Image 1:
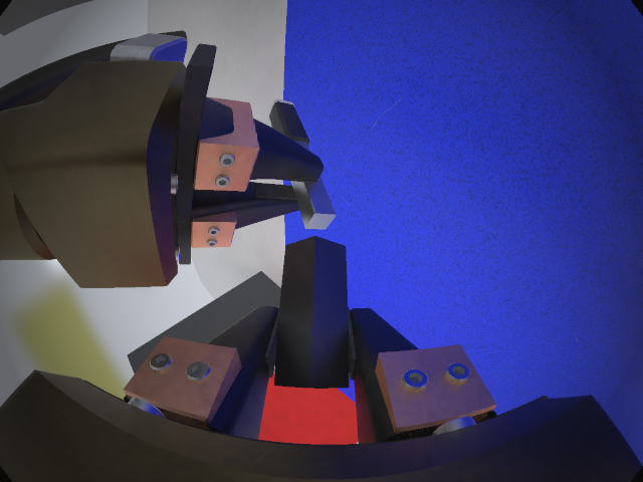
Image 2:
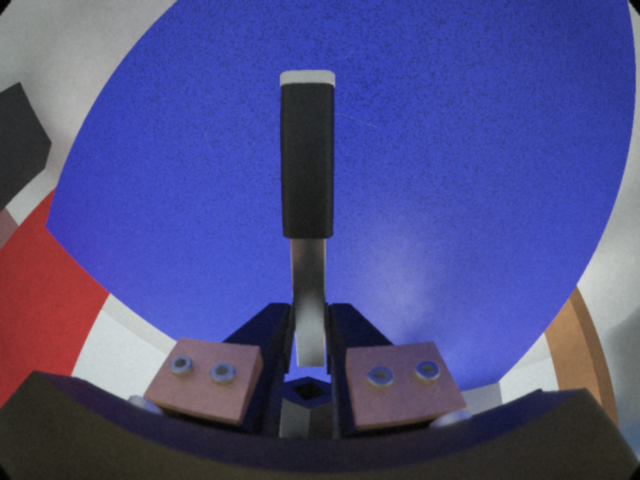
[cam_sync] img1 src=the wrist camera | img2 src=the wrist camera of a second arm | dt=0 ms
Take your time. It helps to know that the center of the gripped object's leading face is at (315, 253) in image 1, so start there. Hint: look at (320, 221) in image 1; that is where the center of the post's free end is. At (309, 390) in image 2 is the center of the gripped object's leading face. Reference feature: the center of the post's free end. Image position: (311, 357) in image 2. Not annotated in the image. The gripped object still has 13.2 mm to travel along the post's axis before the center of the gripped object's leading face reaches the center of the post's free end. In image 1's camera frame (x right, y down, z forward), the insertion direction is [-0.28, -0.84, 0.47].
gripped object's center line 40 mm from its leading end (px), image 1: (312, 374)
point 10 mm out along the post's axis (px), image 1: (328, 244)
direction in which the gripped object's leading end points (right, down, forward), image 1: [0.02, -0.84, 0.54]
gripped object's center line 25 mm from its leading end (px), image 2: (305, 434)
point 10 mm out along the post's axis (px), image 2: (311, 375)
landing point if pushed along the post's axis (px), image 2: (307, 368)
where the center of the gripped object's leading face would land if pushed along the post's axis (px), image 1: (306, 222)
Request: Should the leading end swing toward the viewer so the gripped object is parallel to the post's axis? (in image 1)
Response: yes
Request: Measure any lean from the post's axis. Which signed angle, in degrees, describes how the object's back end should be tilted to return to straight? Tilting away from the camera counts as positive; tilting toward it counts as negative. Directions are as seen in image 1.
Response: +6°
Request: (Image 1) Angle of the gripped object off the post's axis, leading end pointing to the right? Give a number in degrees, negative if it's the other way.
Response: 16
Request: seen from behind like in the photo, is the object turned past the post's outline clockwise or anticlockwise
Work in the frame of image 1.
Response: clockwise
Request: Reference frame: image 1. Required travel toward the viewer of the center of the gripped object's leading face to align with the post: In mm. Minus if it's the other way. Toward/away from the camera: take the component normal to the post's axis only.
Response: -2.4
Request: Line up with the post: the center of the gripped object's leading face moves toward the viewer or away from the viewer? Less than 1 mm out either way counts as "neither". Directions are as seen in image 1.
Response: away
